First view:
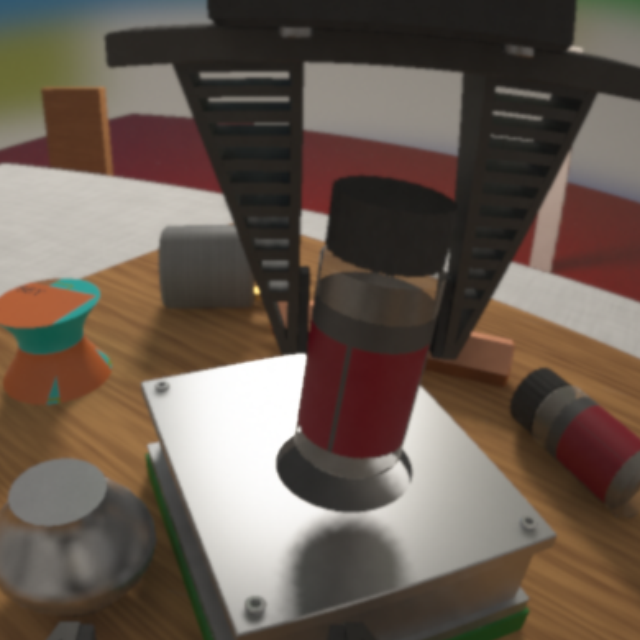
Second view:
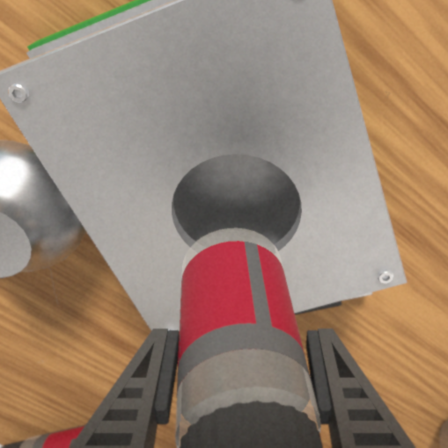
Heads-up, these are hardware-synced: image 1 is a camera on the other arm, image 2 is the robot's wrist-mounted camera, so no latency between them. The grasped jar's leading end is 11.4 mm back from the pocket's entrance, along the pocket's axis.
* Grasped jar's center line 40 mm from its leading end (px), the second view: (245, 404)
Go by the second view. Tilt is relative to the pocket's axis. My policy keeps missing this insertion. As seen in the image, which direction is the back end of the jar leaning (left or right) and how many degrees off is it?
Right, 4.9 degrees
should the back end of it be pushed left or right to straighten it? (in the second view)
left
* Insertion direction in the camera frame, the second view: [0.00, -0.49, 0.87]
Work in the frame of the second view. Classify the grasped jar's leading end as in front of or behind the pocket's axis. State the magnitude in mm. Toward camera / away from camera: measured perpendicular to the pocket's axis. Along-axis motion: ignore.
Behind, 8.1 mm
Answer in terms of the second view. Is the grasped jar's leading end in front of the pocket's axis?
No
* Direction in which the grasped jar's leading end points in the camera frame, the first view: [-0.05, 0.80, 0.60]
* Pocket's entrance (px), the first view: (344, 464)
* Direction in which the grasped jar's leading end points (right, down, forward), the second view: [-0.08, -0.49, 0.87]
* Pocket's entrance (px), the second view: (236, 212)
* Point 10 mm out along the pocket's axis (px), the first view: (347, 432)
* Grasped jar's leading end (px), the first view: (346, 448)
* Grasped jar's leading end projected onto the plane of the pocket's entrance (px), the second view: (232, 237)
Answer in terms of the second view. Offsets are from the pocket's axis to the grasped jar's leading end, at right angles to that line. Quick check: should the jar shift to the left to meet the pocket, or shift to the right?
It should shift to the right.
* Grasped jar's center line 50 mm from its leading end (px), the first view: (387, 241)
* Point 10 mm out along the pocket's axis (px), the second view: (236, 234)
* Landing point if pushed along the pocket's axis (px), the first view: (341, 486)
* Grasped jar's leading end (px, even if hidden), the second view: (231, 263)
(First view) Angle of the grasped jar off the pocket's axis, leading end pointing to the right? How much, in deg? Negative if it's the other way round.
-4.8
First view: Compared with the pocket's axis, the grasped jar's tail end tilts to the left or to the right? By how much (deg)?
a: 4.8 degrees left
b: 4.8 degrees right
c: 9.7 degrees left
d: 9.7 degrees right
b
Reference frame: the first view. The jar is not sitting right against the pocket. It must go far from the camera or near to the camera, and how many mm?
Far from the camera, by 8.2 mm.
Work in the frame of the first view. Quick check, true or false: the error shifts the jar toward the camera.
True
